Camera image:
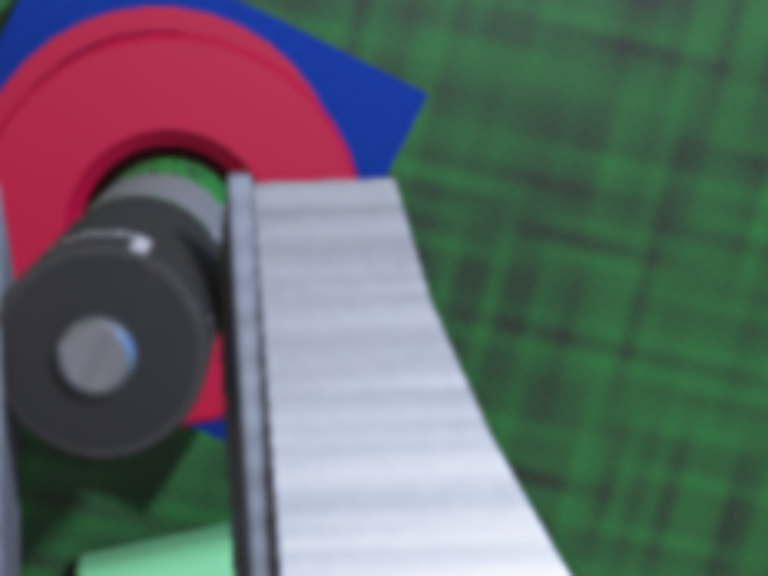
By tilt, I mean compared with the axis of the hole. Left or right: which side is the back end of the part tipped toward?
Left
